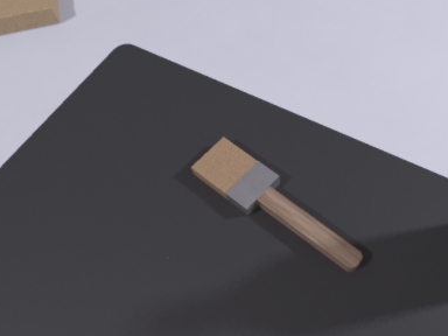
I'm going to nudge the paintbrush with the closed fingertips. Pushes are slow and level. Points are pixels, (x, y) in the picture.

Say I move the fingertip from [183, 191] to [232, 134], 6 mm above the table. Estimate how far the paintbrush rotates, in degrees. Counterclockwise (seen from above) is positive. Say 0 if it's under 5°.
-31
